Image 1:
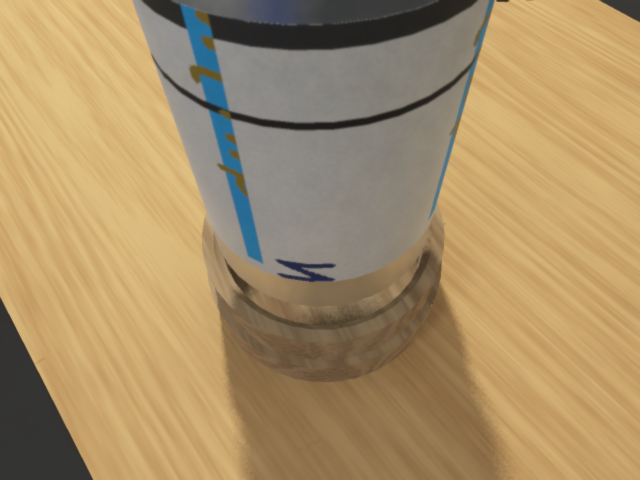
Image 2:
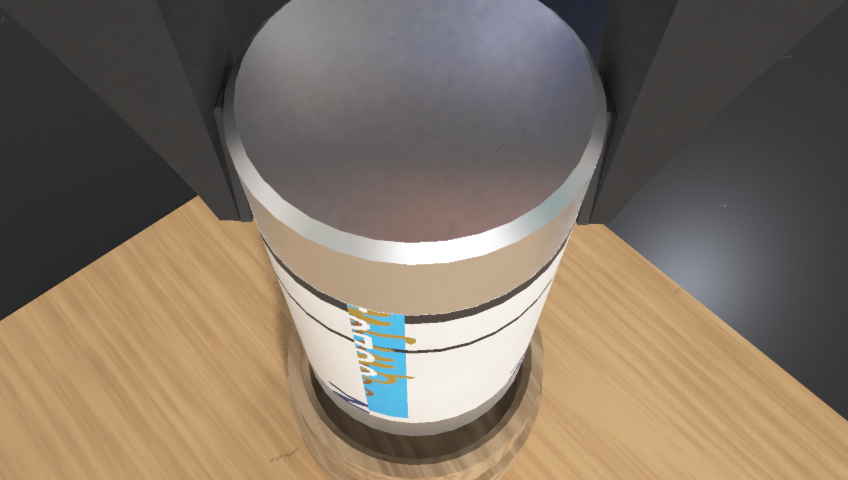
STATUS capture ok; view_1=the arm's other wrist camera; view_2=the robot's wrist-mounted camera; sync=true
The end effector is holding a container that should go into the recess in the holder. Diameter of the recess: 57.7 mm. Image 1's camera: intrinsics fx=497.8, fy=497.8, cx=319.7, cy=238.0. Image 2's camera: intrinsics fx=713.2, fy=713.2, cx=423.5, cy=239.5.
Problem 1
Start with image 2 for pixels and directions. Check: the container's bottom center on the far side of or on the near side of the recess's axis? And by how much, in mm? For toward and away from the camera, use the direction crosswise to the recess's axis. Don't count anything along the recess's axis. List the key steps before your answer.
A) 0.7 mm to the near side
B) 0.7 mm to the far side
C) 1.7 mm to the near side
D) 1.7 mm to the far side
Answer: Image 2: bottom at [416, 328], recess at [416, 347]
Image 1: bottom at [321, 213], recess at [322, 225]
Let g be the gap along the axis, d the offset away from image 2's camera, and s the offset to the right in image 2
s ≈ -0.1 mm
In image 2 it looks 5.0 mm out along the axis: 0.4 g + 0.92 d = 5.0
In image 1 it looks 3.2 mm out along the axis: 0.53 g - 0.84 d + 0.09 s = 3.2
Solving: g = 8.7 mm, d = 1.7 mm
=> D

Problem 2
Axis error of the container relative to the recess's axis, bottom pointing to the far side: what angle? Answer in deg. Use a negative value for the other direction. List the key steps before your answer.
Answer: If it were straight, the container would be seen about 25° from end-on
It's seen about 22° from end-on
Its back end leans 25 - 22 = 3° to the near side, so its bottom points to the far side
=> 3

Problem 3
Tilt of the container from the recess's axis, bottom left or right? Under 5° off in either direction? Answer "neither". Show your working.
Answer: Bottom at [416, 328]
50 mm back along its center line: [415, 231]
If it were straight, that would be at [417, 220]
The difference has a component of 1.5 px left
At about 5.07 px/mm, that's 1.5 / 5.07 = 0.3 mm
Its back end leans asin(0.3 / 50) = 0° that way
=> neither
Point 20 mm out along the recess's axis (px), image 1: [320, 182]
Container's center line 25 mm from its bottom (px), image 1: [319, 147]
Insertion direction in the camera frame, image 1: [0.03, 0.51, 0.86]
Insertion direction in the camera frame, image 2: [-0.02, 0.53, 0.85]
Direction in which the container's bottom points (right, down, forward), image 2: [-0.01, 0.49, 0.87]
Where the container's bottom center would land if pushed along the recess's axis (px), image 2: [415, 342]
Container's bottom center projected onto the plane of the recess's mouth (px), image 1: [322, 230]
